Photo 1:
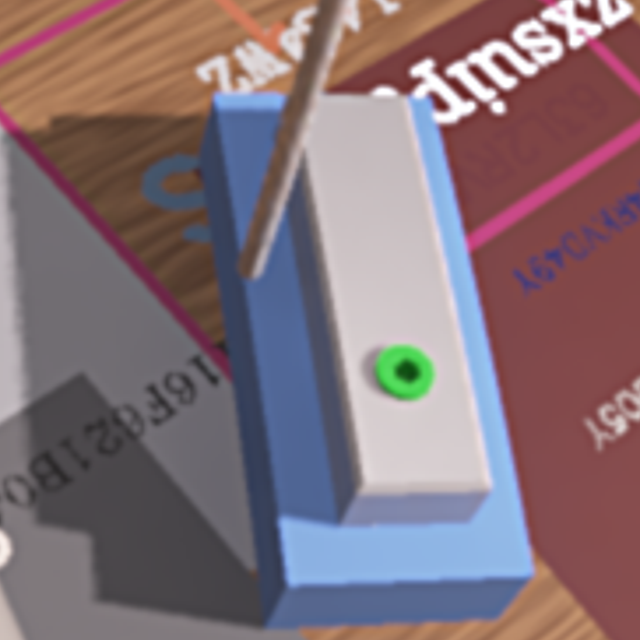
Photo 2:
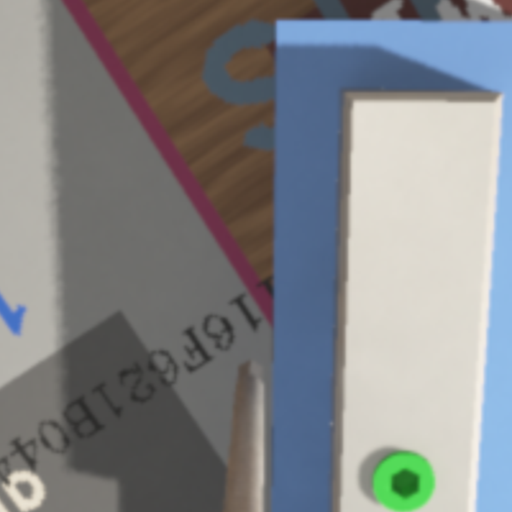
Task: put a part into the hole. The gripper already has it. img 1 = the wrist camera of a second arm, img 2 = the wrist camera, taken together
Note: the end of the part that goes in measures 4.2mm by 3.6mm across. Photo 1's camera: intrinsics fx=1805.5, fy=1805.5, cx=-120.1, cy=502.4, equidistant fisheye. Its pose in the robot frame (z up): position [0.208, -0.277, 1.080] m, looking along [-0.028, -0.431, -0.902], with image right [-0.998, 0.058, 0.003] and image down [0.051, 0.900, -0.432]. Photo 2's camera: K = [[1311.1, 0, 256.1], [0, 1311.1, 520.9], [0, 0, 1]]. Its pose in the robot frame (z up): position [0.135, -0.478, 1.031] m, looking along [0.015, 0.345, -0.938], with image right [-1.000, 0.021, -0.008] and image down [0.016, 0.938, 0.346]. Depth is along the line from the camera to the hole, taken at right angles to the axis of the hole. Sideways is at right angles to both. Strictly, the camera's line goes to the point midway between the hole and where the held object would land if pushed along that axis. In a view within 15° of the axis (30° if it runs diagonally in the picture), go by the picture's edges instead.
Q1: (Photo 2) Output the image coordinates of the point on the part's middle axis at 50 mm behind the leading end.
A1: [244, 476]

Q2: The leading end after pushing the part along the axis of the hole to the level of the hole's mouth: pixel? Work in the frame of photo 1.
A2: [246, 276]

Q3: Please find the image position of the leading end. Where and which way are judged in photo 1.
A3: [248, 270]

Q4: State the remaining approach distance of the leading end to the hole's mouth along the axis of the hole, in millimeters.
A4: 2 mm

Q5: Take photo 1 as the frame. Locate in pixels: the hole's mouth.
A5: [406, 369]

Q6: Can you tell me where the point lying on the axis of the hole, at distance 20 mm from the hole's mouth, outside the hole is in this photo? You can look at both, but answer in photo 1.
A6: [439, 304]

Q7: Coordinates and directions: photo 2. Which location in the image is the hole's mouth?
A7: [404, 483]

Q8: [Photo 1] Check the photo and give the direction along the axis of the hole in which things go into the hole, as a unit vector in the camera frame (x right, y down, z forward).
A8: [0.00, 0.43, 0.90]

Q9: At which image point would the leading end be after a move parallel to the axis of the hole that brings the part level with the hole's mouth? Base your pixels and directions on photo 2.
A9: [250, 370]

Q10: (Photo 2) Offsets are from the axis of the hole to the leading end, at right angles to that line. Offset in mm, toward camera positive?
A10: 22 mm

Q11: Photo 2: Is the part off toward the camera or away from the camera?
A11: toward the camera

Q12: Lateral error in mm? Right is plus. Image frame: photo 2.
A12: -21 mm

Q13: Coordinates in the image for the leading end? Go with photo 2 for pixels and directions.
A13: [250, 372]

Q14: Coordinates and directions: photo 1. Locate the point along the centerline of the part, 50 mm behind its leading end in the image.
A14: [310, 76]

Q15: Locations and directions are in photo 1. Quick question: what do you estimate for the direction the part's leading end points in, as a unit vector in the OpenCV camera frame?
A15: [0.00, 0.43, 0.90]

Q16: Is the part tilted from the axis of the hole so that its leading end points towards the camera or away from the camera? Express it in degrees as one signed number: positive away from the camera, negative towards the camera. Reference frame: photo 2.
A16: 0.0

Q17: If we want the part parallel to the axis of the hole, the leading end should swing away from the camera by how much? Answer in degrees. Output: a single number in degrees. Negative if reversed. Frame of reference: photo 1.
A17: 0.0
